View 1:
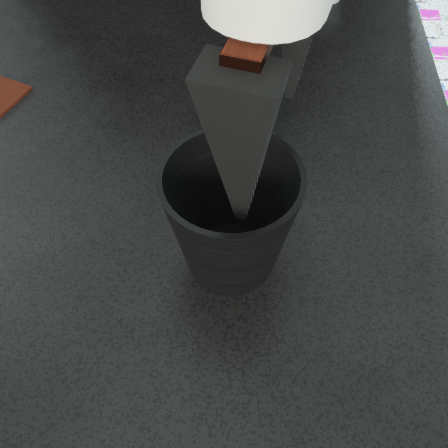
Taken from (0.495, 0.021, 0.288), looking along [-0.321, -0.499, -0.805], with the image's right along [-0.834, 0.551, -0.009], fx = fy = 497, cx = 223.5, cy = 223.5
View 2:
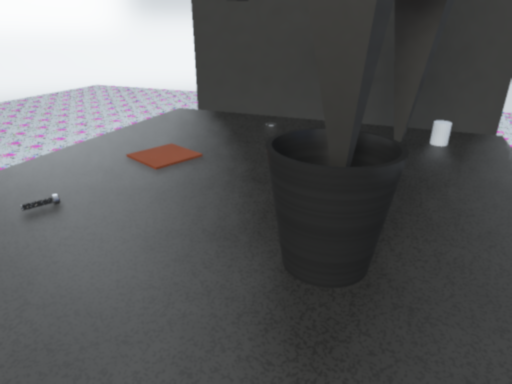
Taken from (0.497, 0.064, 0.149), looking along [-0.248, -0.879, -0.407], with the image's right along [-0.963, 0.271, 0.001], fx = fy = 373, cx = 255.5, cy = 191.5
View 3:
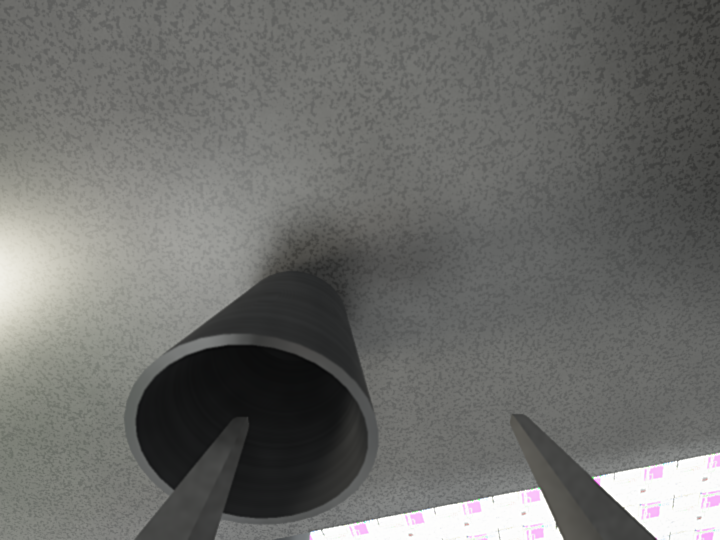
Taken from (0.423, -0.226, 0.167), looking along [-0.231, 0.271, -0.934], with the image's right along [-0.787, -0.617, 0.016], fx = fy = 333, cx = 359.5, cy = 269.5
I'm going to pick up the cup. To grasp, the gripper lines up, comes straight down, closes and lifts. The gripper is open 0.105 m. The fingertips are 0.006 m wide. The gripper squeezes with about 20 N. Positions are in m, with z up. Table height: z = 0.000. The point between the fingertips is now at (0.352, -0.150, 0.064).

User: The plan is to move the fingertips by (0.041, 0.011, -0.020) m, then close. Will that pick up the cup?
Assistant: Yes

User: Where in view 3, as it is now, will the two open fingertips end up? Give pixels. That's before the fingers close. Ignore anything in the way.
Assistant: (166, 357) and (407, 355)

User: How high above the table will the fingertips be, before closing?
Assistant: 0.044 m

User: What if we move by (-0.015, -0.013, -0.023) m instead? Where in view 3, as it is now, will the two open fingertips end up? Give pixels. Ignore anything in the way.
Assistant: (306, 379) and (531, 377)

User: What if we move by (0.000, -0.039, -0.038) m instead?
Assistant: (316, 306) and (536, 305)

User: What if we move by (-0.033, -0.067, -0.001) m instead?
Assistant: (421, 348) and (700, 346)

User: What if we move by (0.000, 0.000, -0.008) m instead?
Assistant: (253, 406) and (502, 404)

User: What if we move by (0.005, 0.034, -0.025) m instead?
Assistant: (218, 419) and (430, 416)

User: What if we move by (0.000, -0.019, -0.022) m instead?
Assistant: (285, 356) and (519, 354)

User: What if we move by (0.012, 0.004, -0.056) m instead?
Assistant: (255, 336) and (446, 334)

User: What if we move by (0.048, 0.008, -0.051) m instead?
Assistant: (189, 309) and (392, 308)
